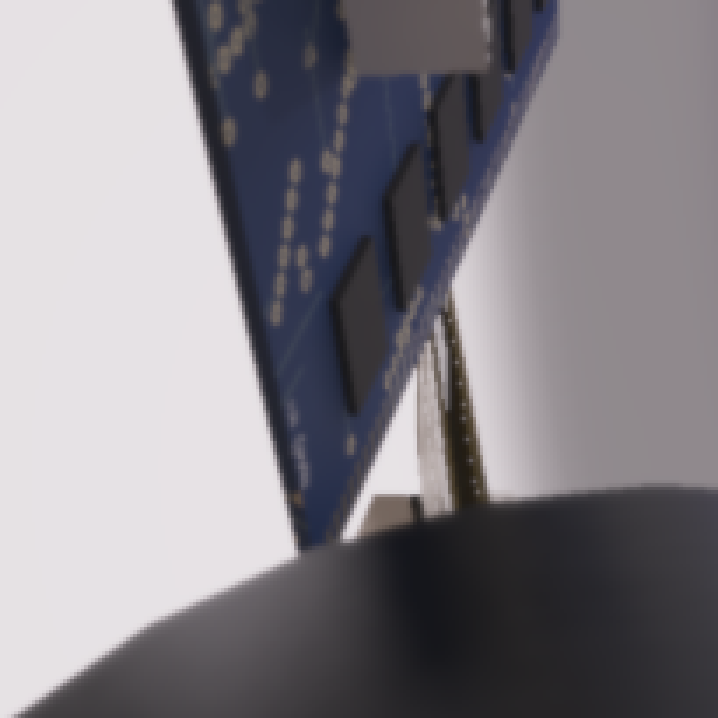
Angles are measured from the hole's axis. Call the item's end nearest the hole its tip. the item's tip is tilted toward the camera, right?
no
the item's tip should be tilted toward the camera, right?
yes
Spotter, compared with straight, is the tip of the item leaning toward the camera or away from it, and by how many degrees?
Away from the camera, 19°
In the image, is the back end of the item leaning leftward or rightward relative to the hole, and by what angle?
Leftward, 5°
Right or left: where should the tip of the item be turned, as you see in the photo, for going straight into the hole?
left
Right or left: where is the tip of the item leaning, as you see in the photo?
right
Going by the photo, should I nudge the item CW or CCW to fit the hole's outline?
Nudge it 19° CCW.
